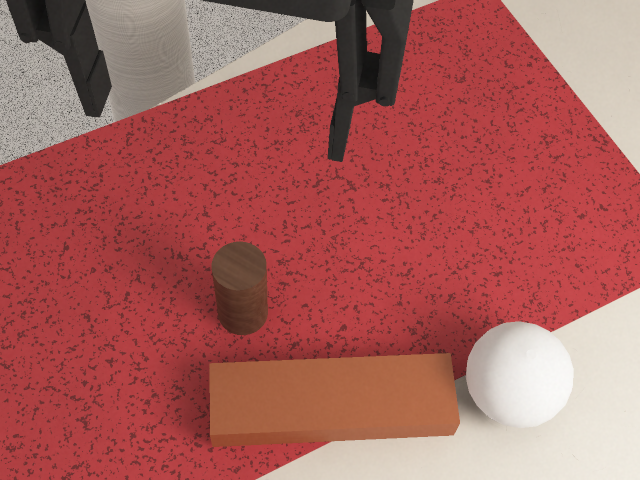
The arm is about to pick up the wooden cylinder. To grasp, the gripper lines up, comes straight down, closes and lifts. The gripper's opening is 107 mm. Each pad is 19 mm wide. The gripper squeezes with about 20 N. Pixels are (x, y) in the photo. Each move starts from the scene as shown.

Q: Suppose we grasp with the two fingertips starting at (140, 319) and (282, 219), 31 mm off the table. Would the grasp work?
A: No

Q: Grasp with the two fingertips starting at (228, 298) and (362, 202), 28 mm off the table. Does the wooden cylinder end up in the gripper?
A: No.

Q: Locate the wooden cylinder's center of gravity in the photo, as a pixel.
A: (241, 290)

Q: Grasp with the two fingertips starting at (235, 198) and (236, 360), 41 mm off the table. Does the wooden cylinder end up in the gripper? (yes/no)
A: yes

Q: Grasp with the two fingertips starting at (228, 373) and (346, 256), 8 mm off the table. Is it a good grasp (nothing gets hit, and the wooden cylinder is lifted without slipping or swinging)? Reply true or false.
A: false

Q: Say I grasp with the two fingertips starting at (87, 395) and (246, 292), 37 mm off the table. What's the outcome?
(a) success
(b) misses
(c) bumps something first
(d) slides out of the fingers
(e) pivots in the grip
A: c

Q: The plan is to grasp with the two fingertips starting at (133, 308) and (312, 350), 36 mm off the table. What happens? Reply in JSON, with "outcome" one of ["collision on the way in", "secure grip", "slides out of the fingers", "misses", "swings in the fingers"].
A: {"outcome": "misses"}

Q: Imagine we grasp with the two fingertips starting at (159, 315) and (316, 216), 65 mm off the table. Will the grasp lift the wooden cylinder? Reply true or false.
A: false
